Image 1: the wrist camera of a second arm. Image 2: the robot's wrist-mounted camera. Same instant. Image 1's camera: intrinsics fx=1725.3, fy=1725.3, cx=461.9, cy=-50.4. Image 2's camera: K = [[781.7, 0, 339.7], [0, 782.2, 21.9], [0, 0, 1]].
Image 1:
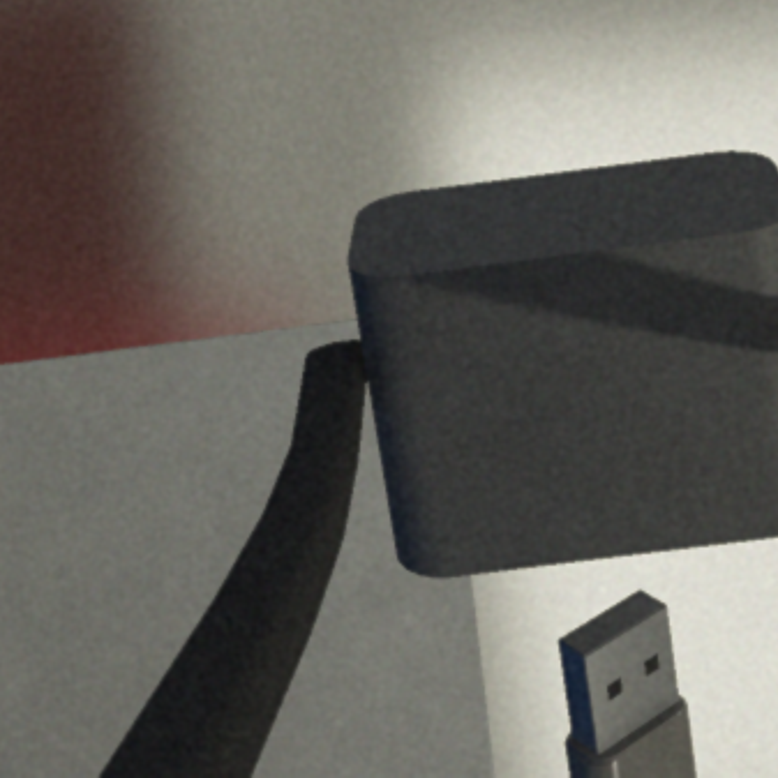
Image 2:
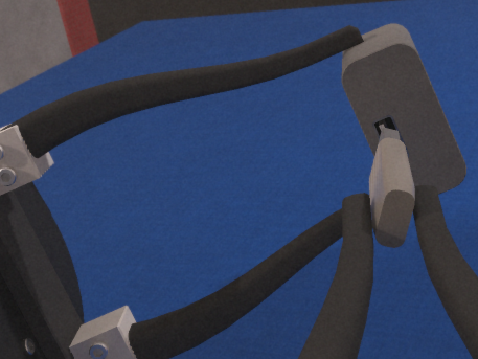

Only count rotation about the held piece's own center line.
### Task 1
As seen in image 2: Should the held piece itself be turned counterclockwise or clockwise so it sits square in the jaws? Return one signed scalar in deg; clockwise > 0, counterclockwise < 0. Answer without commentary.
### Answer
-22

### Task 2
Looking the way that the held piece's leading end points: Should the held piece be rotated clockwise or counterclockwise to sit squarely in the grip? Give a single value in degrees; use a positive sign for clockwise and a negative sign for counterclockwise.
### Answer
-22

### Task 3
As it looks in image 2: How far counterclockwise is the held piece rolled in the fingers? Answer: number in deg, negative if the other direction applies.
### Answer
-22

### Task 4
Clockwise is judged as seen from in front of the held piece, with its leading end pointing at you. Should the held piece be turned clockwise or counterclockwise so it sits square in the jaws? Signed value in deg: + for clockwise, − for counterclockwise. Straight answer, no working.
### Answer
22
